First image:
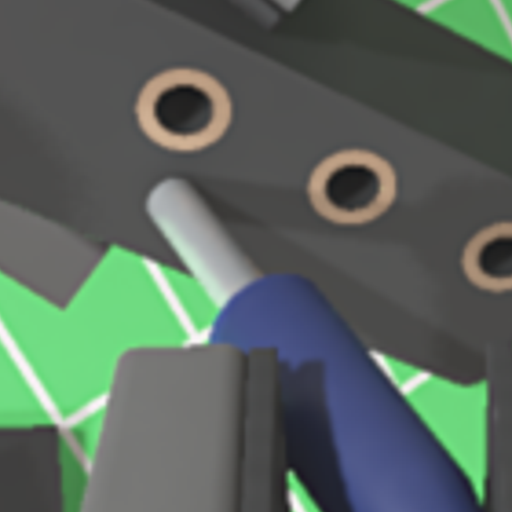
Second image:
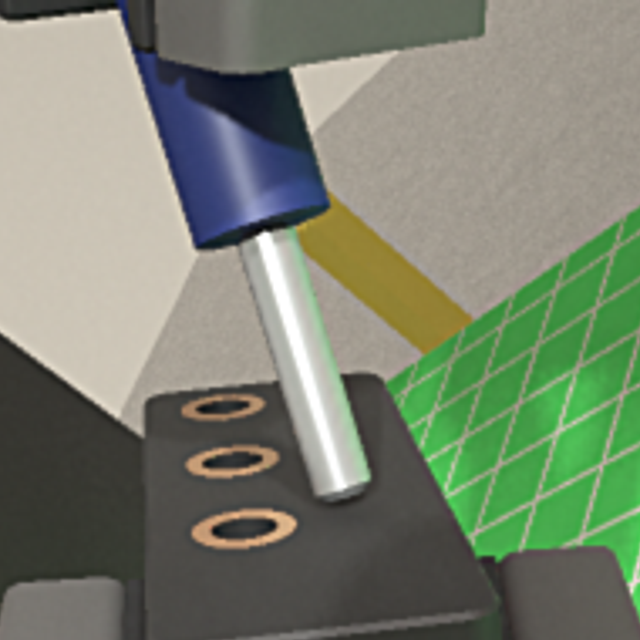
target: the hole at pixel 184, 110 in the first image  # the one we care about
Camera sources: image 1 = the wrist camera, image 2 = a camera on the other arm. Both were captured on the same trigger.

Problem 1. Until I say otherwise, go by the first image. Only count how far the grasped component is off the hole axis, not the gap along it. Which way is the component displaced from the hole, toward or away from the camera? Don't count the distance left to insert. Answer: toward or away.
away
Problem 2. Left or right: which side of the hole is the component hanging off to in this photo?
left
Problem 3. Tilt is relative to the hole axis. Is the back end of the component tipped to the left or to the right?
right
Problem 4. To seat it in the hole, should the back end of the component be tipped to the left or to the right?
left
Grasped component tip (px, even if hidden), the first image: [169, 197]
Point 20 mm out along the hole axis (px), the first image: [199, 275]
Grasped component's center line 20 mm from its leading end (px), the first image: [280, 344]
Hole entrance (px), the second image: [244, 528]
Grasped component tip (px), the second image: [345, 496]
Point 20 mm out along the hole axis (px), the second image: [207, 212]
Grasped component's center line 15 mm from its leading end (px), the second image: [277, 274]
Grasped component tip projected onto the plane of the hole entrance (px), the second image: [346, 505]
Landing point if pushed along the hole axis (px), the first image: [168, 192]
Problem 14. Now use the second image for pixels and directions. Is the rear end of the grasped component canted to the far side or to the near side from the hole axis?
Far side
